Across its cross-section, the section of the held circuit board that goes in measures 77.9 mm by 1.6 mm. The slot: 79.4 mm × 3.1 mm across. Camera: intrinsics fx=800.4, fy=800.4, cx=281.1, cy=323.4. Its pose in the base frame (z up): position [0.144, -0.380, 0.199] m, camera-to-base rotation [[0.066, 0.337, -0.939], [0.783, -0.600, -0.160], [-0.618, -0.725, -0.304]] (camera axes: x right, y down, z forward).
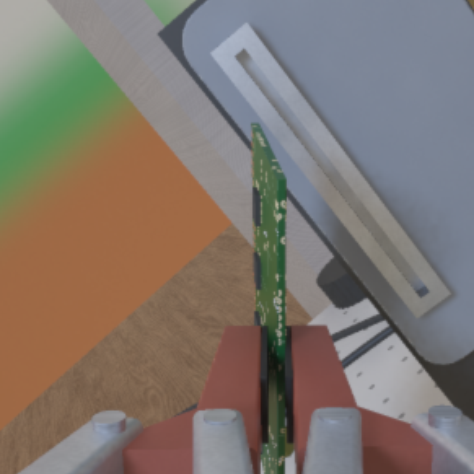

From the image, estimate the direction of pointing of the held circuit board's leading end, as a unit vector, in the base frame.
[-0.99, 0.02, 0.15]

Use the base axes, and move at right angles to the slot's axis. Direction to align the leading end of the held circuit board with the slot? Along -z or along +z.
+z

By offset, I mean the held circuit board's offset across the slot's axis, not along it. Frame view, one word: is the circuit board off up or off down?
down

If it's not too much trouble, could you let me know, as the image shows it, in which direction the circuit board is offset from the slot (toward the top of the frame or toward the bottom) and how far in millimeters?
Toward the bottom of the frame, 20.4 mm

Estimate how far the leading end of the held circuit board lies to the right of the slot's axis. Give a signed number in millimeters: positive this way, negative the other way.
-21.5

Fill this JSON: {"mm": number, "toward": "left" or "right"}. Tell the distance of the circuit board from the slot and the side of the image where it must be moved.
{"mm": 21.5, "toward": "right"}

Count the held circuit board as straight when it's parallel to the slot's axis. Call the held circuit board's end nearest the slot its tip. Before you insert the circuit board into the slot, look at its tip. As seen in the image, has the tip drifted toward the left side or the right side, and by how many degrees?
The left side, 5 degrees

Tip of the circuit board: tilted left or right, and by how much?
Left by 5°

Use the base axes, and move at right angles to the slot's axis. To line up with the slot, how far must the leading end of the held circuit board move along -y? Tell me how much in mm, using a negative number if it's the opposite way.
-29.5

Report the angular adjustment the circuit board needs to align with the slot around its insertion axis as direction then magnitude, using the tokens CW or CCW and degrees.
CCW 38

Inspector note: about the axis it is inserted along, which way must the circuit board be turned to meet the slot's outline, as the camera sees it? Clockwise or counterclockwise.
counterclockwise

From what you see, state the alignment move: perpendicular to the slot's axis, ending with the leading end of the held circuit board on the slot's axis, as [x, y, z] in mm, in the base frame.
[0.5, 29.5, 2.7]

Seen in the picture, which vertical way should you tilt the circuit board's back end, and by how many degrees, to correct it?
Up, 7°

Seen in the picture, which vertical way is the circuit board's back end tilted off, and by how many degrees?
Down, 7°

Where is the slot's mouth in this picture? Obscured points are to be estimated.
(337, 180)

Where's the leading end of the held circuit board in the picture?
(257, 293)

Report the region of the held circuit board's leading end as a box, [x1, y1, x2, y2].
[251, 130, 262, 427]

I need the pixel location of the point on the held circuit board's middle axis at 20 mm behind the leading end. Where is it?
(268, 333)

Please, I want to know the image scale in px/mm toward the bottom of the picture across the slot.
3.9

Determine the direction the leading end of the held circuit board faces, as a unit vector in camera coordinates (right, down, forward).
[-0.14, -0.46, 0.88]

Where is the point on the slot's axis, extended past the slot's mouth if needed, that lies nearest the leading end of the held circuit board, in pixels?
(353, 203)

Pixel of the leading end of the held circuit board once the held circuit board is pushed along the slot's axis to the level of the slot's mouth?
(254, 259)
